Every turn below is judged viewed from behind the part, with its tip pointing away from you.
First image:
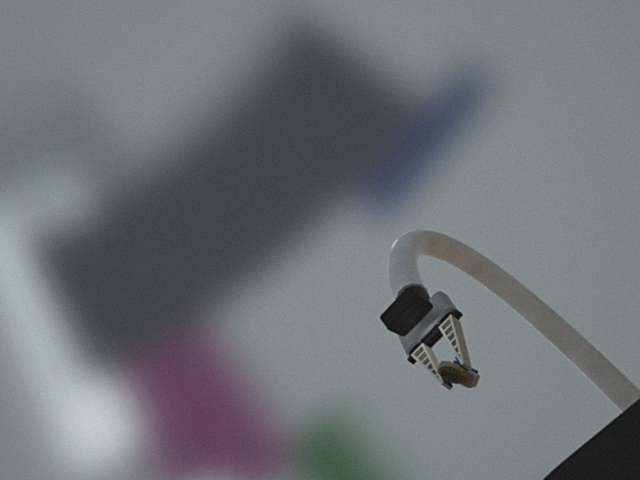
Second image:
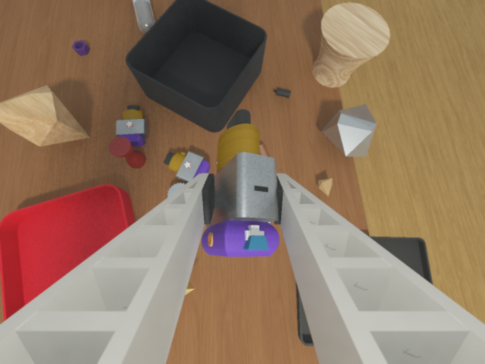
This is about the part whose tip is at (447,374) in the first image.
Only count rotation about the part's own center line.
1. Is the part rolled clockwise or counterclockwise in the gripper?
clockwise
